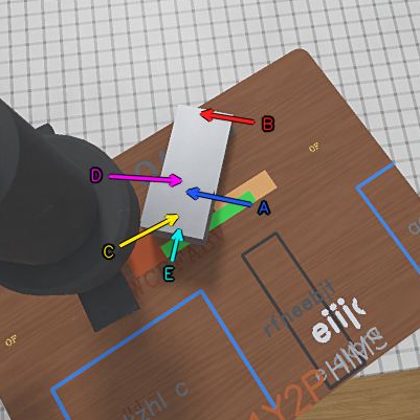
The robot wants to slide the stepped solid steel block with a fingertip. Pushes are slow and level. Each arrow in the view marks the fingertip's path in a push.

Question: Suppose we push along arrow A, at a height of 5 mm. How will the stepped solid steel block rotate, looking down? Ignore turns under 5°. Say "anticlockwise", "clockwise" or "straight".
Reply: straight
